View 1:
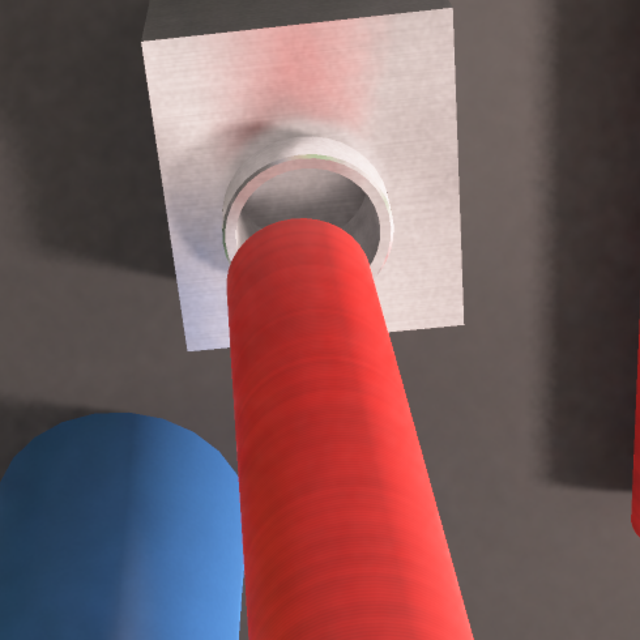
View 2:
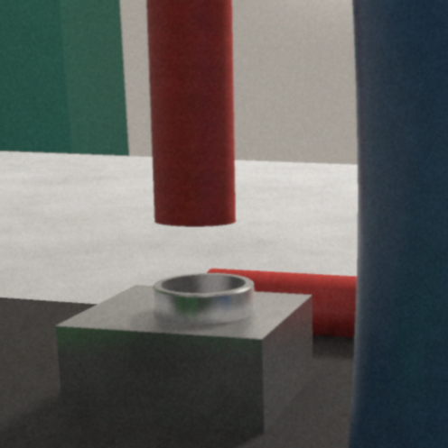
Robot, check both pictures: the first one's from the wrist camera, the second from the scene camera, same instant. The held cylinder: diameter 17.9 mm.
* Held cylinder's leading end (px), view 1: x=298, y=284
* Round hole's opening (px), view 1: x=308, y=235
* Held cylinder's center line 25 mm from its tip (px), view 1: x=317, y=393
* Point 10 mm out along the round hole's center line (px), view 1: x=311, y=269
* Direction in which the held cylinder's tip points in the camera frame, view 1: [-0.04, -0.47, 0.88]
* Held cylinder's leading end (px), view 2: x=195, y=221
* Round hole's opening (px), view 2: x=203, y=283
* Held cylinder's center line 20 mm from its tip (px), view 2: x=193, y=131
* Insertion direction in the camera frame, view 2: [-0.02, 0.96, 0.27]
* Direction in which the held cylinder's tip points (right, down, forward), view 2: [-0.03, 0.97, 0.23]
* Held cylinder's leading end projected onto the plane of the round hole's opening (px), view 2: x=198, y=285
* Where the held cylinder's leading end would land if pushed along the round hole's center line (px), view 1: x=294, y=232

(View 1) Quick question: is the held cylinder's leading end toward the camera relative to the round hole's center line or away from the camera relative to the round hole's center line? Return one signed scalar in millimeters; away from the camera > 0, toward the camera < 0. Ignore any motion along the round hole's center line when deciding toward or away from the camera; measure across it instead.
-0.6

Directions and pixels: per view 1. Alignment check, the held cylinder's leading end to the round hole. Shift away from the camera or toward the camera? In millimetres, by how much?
0.6 mm away

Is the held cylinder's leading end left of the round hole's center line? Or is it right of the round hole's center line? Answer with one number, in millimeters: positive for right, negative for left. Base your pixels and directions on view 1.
-1.8

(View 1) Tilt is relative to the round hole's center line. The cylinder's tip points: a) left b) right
a

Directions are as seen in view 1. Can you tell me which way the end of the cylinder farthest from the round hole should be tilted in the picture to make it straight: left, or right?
Left
